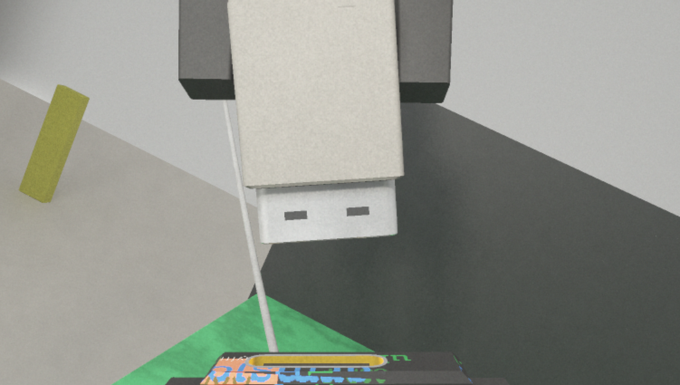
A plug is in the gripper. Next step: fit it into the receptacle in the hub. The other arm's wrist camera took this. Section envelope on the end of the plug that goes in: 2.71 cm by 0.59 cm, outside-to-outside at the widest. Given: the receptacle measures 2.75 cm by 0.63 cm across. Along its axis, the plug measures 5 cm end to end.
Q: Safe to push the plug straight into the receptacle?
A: Not yet. Tilt the plug's tail end 4 degrees right, pivoting on its tip. Shift the plug 2.5 mm left and 2.0 mm farther from the camera. Then push it straight in.
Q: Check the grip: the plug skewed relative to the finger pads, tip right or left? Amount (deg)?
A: 4 degrees right
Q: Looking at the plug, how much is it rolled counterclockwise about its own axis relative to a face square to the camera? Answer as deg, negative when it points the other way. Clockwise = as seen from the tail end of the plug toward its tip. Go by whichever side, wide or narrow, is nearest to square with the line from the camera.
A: -3
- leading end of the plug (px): [329, 238]
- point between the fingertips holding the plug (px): [316, 91]
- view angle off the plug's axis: 82 degrees
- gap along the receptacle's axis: 25.6 mm
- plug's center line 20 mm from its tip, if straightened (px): [329, 136]
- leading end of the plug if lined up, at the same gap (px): [316, 236]
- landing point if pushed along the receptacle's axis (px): [328, 363]
